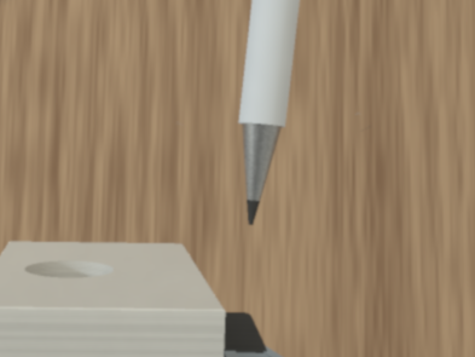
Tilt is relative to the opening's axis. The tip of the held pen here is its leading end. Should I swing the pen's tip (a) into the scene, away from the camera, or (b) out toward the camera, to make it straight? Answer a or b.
a

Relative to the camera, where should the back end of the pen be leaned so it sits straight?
Toward the camera

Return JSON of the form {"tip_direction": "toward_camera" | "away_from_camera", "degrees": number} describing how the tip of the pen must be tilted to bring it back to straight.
{"tip_direction": "away_from_camera", "degrees": 3}

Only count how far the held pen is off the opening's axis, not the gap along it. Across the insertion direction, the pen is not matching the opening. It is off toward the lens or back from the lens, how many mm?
Back from the lens, 10.1 mm.

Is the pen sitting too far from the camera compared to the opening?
Yes

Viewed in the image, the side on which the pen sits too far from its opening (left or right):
Right

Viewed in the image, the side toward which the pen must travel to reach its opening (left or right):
Left

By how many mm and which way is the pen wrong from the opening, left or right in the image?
28.5 mm right

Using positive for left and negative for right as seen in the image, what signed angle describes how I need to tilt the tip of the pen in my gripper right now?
-4°

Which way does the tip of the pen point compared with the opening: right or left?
Left

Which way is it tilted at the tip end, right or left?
left
